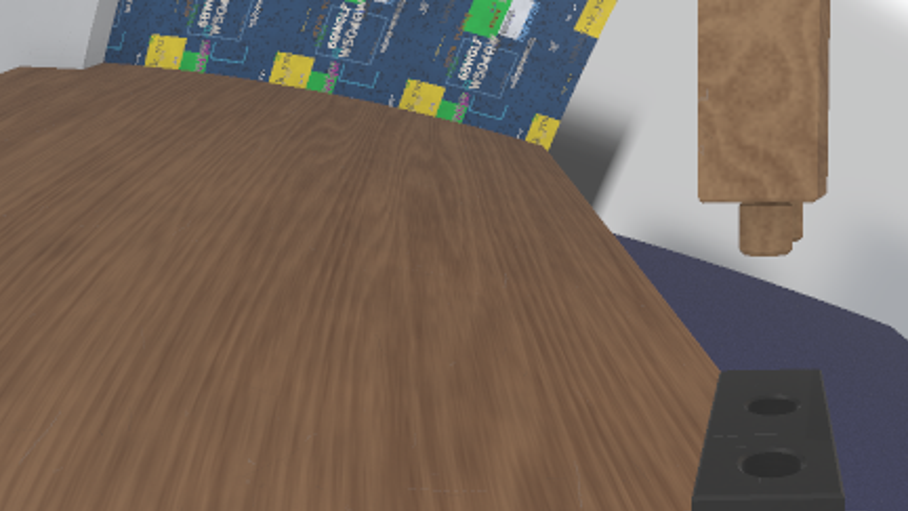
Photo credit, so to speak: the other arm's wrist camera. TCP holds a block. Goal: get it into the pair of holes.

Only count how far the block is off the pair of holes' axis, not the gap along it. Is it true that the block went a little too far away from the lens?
Yes
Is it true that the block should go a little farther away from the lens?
No
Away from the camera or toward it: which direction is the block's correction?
Toward the camera.
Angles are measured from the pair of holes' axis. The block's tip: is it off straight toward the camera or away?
Toward, by 3°.
